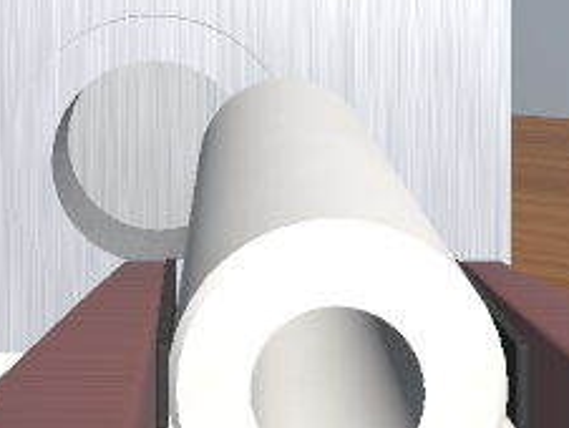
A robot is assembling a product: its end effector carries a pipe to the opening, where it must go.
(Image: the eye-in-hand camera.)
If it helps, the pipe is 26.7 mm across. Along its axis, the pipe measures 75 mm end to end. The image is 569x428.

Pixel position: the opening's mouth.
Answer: x=153, y=162
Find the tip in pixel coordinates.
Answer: x=286, y=165
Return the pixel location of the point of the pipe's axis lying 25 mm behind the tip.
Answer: x=297, y=212
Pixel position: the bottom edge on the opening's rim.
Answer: x=153, y=263
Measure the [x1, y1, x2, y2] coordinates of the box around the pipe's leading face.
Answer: [199, 78, 374, 252]
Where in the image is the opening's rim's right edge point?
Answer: x=254, y=162
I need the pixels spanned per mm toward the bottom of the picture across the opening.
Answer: 6.5
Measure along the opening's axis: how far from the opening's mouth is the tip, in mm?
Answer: Hard to tell when looking along the axis: roughly 0 to 14 mm. A side view would settle it.
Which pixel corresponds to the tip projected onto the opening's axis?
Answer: x=152, y=166
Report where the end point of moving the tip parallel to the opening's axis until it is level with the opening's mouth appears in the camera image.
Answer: x=285, y=161
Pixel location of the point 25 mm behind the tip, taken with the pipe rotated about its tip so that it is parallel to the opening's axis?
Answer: x=302, y=208
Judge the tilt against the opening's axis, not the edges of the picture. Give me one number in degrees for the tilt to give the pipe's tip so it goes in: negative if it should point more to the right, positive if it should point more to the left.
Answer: +2°
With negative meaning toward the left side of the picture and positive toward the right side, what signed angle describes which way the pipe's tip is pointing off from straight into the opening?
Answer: +2°
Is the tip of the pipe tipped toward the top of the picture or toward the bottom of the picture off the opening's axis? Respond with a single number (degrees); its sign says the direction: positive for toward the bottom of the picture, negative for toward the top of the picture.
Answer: -1
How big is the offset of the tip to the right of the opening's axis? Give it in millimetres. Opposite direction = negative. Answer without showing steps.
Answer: +20
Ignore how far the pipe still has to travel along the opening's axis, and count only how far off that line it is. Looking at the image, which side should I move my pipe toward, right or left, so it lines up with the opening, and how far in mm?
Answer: Left, 20 mm
